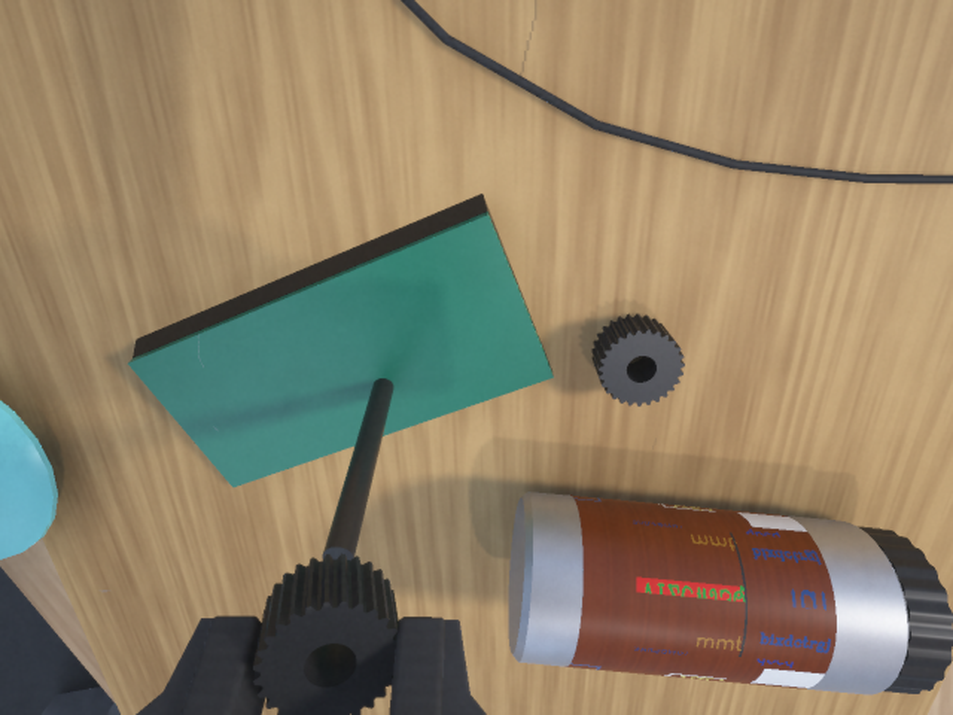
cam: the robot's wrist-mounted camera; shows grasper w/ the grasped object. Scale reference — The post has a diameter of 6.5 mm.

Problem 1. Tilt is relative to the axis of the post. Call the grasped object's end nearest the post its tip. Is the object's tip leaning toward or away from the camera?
It's leaning away from the camera.
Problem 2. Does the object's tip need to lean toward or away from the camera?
It needs to lean toward the camera.
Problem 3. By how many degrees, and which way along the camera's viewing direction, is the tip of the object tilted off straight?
19° away from the camera
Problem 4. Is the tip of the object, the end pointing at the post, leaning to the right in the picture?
No
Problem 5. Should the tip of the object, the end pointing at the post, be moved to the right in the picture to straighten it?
Yes
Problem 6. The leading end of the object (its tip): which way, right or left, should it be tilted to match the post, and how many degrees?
Right, 9°
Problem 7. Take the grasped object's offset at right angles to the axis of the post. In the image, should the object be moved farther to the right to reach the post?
No
